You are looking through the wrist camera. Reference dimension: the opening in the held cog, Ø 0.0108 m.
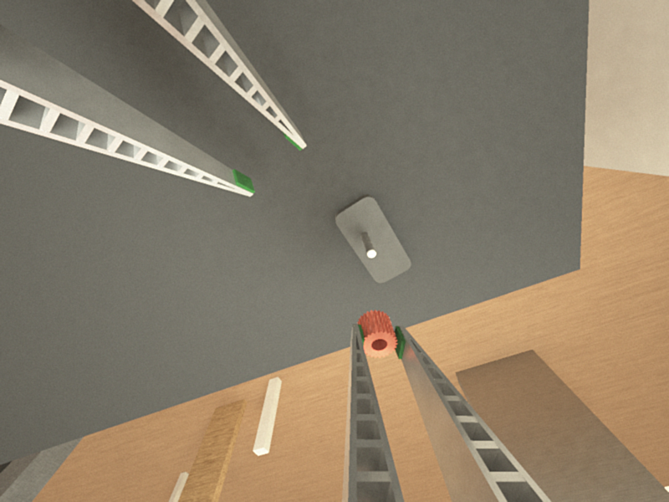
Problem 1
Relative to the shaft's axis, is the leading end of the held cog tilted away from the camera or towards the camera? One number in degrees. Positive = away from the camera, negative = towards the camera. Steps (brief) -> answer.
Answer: If it were straight, the held cog would be seen about 44° from end-on
It's seen about 44° from end-on
Its rear end leans 44 - 44 = 0°
=> 0
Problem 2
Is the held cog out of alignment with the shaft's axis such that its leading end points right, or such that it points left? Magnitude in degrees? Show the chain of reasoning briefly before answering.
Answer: Leading end at [373, 322]
20 mm back along its center line: [379, 344]
If it were straight, that would be at [379, 344]
The difference has a component of 0.1 px right
At about 1.54 px/mm, that's 0.1 / 1.54 = 0.1 mm
Its rear end leans asin(0.1 / 20) = 0° that way
=> 0°
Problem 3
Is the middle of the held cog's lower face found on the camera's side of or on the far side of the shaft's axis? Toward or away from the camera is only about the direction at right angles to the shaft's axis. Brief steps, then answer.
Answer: Leading end at [373, 322], shaft at [371, 254]
Gap along the axis ≈ 70.7 mm
Pushed straight on, it lands at [361, 271]
Its miss has a component of 13.9 px away from the camera
Scale that way ≈ 0.89 px/mm
Offset = 13.9 / 0.89 = 15.6 mm
=> far side
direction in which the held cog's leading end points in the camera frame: [-0.03, -0.44, 0.90]
